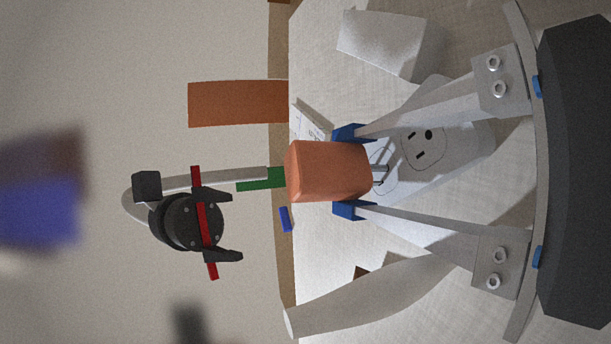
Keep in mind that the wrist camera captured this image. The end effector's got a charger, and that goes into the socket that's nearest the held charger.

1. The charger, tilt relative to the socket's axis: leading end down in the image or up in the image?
down

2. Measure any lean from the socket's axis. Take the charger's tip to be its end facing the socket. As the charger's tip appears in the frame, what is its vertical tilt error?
Tip tilted down

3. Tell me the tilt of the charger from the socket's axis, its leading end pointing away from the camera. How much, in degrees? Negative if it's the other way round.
0

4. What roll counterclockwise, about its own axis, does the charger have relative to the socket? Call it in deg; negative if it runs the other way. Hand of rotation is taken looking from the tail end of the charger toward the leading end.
0
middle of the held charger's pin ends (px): (381, 171)
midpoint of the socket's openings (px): (381, 171)
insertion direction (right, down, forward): [0.93, -0.09, 0.35]

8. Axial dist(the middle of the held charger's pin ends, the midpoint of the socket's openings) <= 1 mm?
yes
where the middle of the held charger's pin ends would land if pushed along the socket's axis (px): (381, 171)
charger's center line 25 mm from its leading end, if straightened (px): (350, 175)
